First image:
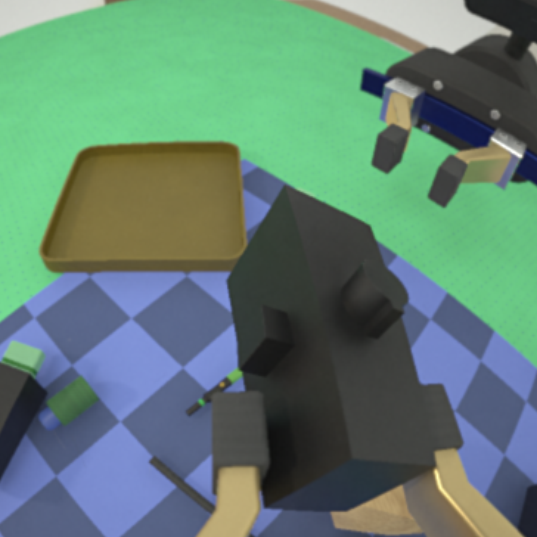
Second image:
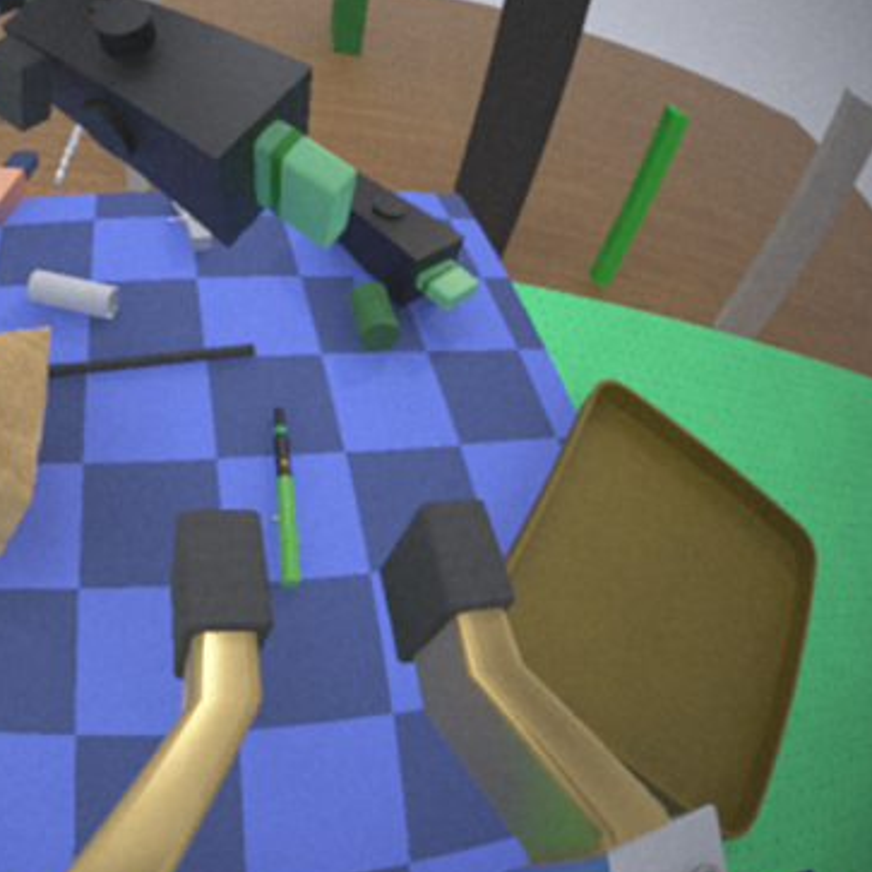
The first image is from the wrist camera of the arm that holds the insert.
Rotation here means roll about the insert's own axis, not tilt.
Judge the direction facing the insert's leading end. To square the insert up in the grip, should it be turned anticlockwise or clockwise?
clockwise
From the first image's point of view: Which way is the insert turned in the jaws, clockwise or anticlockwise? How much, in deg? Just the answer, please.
clockwise, 23 deg
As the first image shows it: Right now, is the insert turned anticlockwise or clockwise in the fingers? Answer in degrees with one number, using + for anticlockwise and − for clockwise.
-23
